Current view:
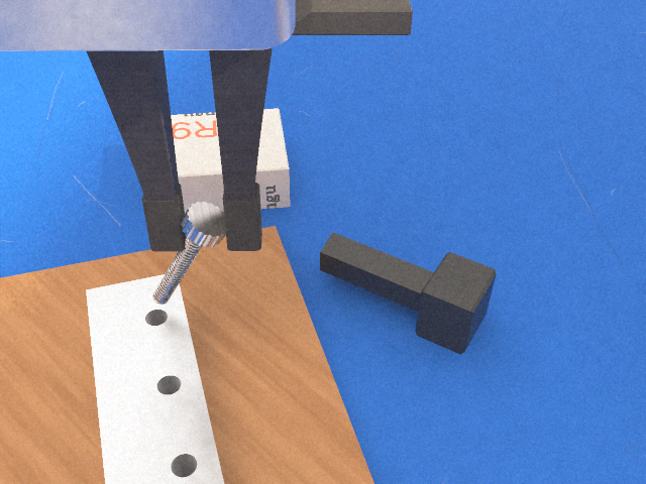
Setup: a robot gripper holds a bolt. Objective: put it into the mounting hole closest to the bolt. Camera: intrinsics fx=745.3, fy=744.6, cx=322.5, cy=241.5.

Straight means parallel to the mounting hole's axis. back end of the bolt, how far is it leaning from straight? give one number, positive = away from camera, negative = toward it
-11.9°
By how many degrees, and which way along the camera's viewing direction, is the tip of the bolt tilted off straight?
11.9° away from the camera
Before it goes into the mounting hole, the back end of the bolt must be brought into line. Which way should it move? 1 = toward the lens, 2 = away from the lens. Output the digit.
2
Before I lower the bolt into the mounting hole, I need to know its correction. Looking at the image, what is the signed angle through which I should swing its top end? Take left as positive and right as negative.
25.6°
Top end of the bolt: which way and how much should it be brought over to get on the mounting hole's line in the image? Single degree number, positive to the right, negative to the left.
-25.6°
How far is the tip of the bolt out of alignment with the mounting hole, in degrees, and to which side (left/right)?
25.6 degrees, left
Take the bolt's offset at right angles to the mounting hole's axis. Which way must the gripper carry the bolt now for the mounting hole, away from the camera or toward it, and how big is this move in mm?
Toward the camera, 2.2 mm.
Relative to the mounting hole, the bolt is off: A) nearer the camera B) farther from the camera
B
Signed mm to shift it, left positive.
2.2 mm
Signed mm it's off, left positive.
-2.2 mm
